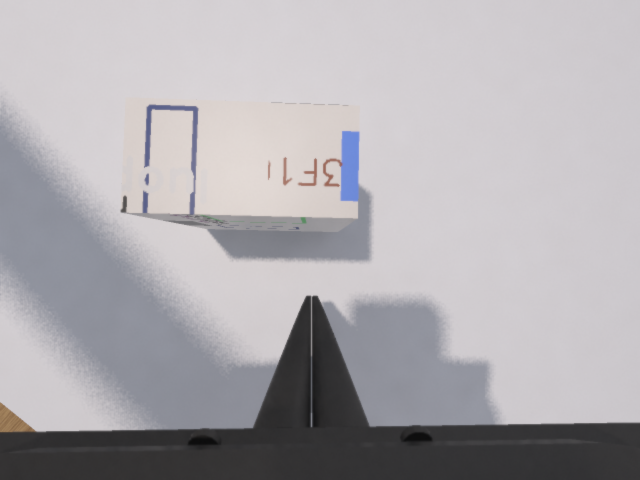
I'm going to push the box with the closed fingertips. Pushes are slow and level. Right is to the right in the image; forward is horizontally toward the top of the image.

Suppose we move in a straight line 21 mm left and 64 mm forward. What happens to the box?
It slides, and turns counterclockwise by about 25° (seen from above).

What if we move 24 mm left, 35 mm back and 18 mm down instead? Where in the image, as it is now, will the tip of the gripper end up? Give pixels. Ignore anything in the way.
(263, 365)

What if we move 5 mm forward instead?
(311, 289)

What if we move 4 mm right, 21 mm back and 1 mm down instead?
(321, 348)

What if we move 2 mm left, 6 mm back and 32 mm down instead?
(308, 301)

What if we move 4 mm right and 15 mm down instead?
(319, 294)

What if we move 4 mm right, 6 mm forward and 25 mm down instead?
(319, 280)

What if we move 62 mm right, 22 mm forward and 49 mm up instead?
(538, 247)

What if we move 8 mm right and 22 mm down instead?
(328, 292)
